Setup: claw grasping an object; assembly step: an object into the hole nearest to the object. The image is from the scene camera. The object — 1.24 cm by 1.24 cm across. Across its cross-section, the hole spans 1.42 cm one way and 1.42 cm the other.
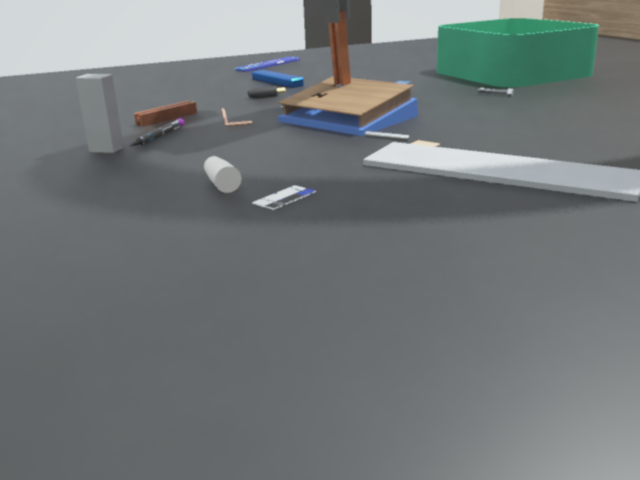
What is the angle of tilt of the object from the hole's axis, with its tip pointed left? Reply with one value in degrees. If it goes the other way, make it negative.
1
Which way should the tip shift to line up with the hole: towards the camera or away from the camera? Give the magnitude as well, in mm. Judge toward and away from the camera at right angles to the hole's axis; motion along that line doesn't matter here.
Unclear from this view: probably between 5.0 mm towards and 10.0 mm away. A closer look or another angle would help.
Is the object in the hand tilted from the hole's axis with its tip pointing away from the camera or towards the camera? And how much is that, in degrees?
3 degrees towards
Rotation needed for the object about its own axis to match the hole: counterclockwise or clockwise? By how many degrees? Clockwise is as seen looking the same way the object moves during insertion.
Hard to tell from this view: somewhere between 25 degrees clockwise and 14 degrees counterclockwise. I'd look again from closer, or from another side.
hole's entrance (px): (340, 84)
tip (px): (342, 83)
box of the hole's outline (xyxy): [330, 82, 349, 87]
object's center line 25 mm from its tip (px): (340, 59)
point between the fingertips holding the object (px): (337, 21)
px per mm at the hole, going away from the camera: 0.3
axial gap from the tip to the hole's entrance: 0.6 mm
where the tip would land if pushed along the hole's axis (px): (342, 84)
